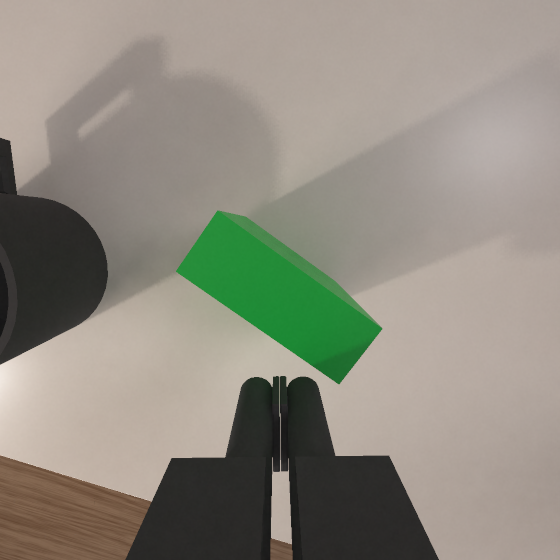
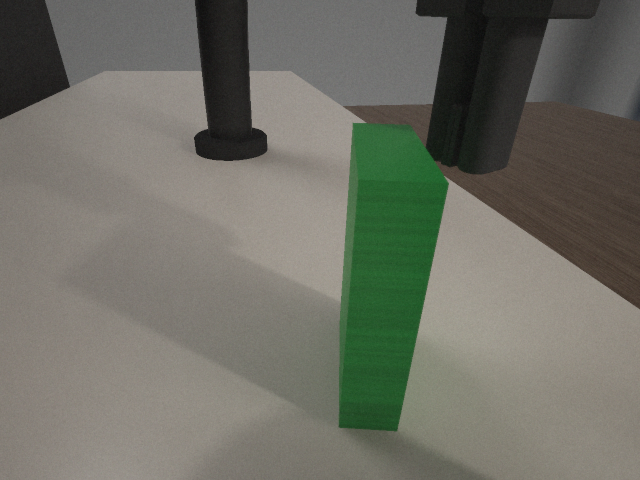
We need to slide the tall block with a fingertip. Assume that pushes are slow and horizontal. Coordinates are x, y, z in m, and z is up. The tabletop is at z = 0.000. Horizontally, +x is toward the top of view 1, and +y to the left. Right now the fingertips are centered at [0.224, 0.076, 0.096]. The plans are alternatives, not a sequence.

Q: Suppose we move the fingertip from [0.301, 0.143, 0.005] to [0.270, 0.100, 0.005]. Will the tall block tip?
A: No.

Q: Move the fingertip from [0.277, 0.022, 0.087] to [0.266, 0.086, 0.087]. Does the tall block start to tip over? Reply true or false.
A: true

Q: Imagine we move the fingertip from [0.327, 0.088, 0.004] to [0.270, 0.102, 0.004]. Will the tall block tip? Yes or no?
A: No

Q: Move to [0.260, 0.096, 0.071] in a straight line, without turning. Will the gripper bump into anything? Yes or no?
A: Yes

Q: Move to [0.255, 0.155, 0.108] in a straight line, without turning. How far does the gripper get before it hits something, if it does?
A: All the way

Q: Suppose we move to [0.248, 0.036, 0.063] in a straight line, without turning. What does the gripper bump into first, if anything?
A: The tall block
